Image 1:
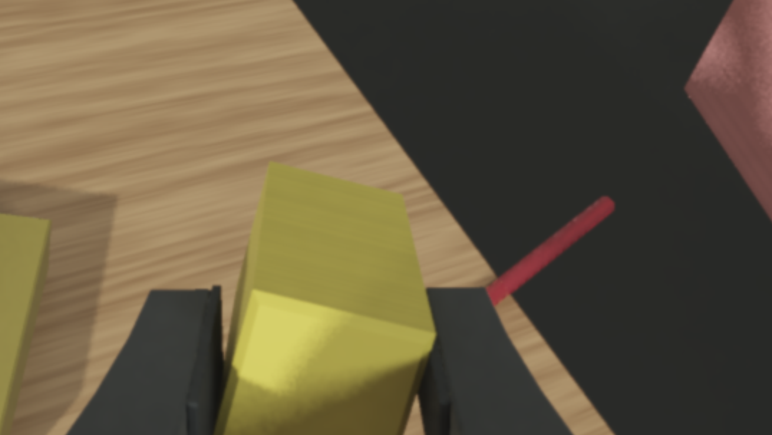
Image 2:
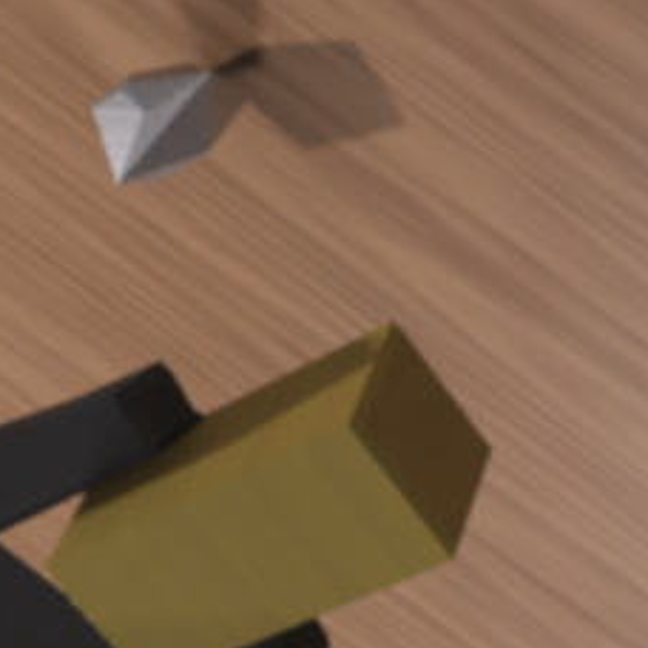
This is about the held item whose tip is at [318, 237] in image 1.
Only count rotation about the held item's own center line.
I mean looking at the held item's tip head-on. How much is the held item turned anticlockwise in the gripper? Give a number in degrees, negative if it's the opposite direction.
15
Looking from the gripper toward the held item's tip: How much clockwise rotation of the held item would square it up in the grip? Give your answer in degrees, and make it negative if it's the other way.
-15
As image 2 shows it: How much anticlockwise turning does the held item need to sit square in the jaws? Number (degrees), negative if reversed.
-15
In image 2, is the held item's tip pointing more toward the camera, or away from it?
Toward
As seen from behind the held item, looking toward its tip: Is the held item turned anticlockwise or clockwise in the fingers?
Clockwise
